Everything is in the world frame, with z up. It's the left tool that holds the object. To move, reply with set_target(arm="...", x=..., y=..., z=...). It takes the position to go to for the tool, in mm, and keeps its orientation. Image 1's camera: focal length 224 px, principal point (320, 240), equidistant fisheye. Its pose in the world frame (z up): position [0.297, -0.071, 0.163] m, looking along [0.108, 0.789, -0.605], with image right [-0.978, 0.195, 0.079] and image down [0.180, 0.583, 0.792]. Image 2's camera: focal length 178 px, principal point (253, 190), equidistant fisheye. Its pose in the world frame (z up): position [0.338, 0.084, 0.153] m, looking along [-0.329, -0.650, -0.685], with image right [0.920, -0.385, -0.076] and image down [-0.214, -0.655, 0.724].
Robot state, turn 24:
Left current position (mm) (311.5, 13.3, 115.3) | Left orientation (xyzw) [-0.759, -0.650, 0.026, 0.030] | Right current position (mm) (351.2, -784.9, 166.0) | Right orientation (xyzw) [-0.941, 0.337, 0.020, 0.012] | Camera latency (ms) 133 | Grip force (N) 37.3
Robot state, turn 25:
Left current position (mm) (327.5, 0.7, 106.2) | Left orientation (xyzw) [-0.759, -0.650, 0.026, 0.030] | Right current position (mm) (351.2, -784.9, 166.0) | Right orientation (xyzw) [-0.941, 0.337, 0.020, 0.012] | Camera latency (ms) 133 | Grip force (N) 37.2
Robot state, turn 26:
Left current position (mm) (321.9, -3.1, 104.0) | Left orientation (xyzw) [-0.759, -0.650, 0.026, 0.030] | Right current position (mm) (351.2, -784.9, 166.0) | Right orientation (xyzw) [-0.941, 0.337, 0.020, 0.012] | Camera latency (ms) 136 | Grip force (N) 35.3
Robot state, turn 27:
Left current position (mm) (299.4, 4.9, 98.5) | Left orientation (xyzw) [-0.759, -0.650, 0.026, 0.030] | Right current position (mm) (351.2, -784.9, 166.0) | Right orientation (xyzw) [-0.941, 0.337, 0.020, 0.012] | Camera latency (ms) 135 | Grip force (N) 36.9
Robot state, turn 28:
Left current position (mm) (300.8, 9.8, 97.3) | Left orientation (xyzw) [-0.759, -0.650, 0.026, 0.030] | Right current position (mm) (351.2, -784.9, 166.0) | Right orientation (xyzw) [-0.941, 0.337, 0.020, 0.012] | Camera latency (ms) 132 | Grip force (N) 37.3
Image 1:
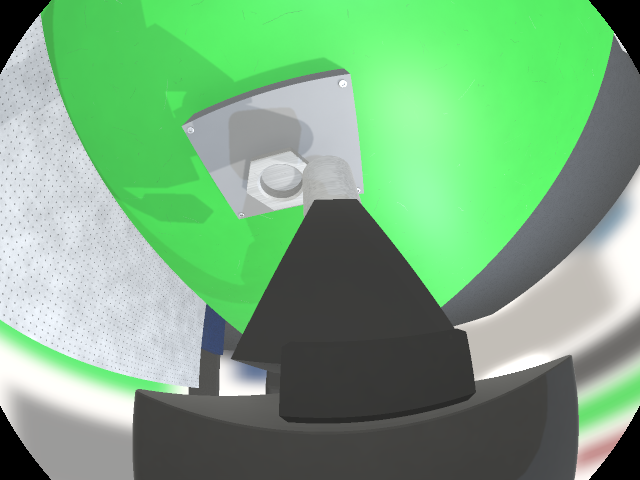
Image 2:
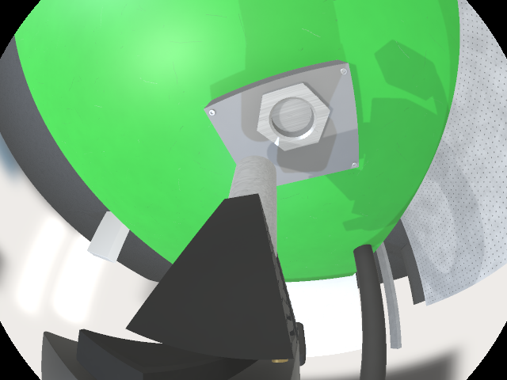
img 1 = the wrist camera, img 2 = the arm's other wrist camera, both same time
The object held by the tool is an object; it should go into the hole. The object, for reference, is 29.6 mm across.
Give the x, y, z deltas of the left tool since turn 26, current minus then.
(-21.1, 12.9, -6.7)
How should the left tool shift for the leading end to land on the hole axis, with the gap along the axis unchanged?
set_target(arm="left", x=336.4, y=27.9, z=97.3)
